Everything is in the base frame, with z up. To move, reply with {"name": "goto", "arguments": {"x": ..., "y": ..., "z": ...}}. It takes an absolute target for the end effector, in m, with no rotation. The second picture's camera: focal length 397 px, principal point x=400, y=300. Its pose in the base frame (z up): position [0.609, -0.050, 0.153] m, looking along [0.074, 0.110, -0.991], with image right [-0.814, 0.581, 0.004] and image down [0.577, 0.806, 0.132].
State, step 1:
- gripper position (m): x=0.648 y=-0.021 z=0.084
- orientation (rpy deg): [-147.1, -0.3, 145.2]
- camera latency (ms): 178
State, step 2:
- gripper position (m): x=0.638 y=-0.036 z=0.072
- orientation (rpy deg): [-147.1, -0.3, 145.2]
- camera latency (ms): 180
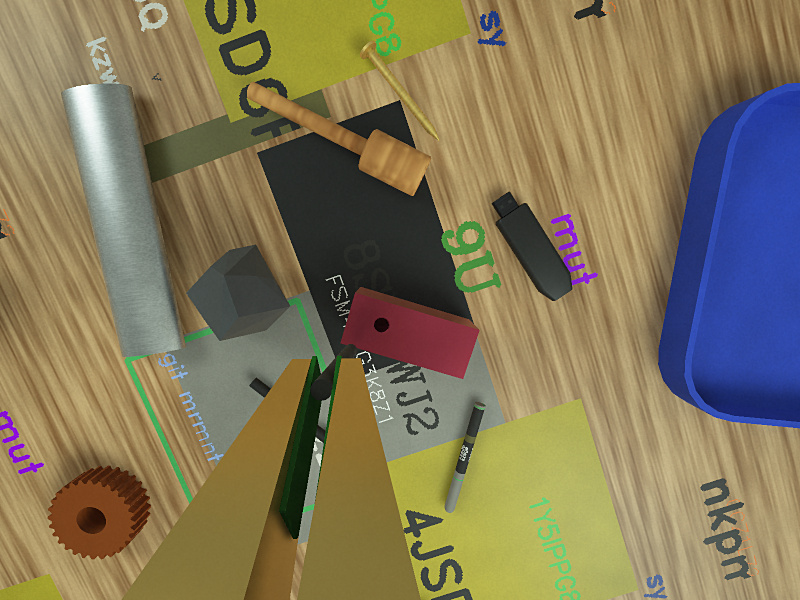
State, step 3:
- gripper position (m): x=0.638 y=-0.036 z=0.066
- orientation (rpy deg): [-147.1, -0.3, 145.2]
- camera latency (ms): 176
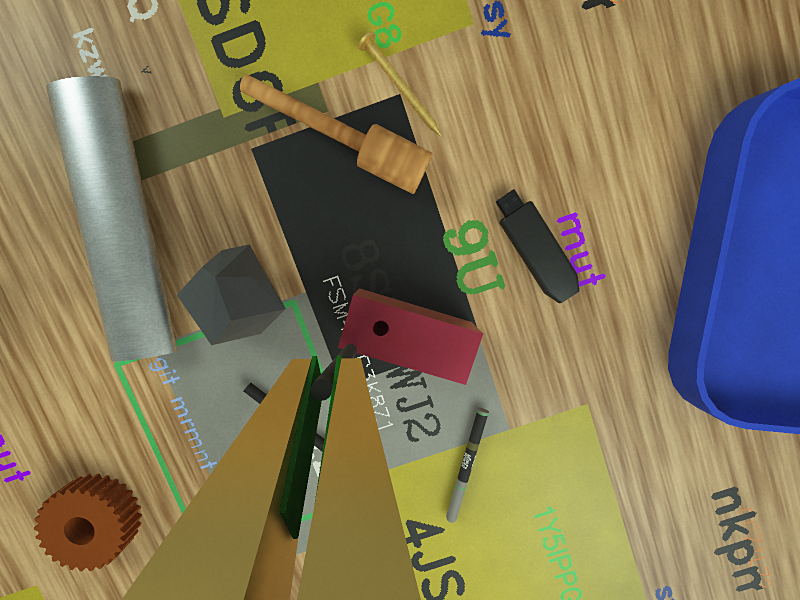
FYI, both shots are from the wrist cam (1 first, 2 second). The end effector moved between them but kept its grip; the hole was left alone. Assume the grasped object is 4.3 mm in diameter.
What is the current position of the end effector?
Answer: x=0.638 y=-0.036 z=0.066

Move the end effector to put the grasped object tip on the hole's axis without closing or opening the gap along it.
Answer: {"name": "goto", "arguments": {"x": 0.626, "y": -0.035, "z": 0.066}}

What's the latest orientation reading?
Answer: [-147.1, -0.3, 145.2]
